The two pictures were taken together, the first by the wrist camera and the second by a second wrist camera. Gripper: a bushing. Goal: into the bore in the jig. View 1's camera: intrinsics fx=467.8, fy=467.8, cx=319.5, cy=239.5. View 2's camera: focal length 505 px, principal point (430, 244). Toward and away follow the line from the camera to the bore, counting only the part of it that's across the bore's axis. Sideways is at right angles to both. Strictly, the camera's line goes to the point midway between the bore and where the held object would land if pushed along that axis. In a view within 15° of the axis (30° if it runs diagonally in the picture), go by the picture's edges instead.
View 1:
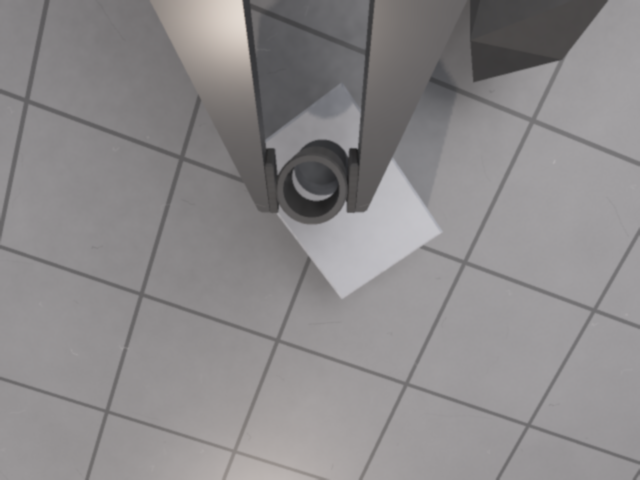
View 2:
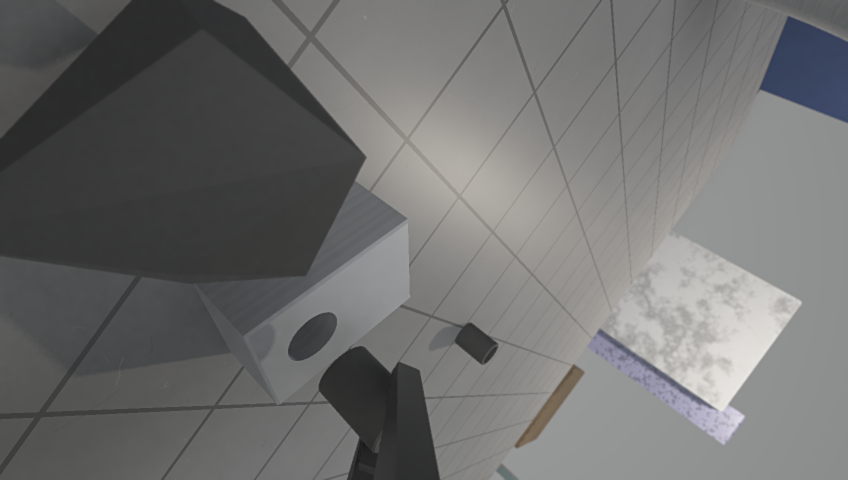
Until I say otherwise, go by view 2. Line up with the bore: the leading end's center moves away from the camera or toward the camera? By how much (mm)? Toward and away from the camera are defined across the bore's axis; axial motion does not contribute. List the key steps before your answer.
Leading end at (343, 370), bore at (313, 336)
Gap along the axis ≈ 11.7 mm
Pushed straight in, it lands at (314, 340)
Its miss has a component of 3.3 px away from the camera
Scale that way ≈ 1.95 px/mm
Offset = 3.3 / 1.95 = 1.7 mm
Final answer: Toward, 1.7 mm

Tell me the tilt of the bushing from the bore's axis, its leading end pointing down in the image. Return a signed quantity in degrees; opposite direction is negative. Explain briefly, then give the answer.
Leading end at (343, 370)
10 mm back along its center line: (369, 398)
If it were straight, that would be at (370, 396)
The difference has a component of 1.4 px down in the image
At about 4.41 px/mm, that's 1.4 / 4.41 = 0.3 mm
Its tail end leans asin(0.3 / 10) = 2° that way, so its leading end points up in the image
Final answer: -2

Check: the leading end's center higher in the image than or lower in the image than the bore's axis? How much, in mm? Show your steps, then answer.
Leading end at (343, 370), bore at (313, 336)
Gap along the axis ≈ 11.7 mm
Pushed straight in, it lands at (314, 340)
Its miss has a component of 2.4 px down in the image
Scale that way ≈ 4.09 px/mm
Offset = 2.4 / 4.09 = 0.6 mm
Final answer: Lower, 0.6 mm
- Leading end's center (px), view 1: (316, 177)
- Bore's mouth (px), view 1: (322, 167)
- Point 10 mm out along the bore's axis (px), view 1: (322, 172)
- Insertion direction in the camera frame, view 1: [0.00, -0.26, 0.96]
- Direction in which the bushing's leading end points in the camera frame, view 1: [0.04, -0.26, 0.96]
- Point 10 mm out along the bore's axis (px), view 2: (338, 361)
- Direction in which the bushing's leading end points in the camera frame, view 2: [-0.70, -0.56, 0.44]
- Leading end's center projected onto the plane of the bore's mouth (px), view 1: (316, 171)
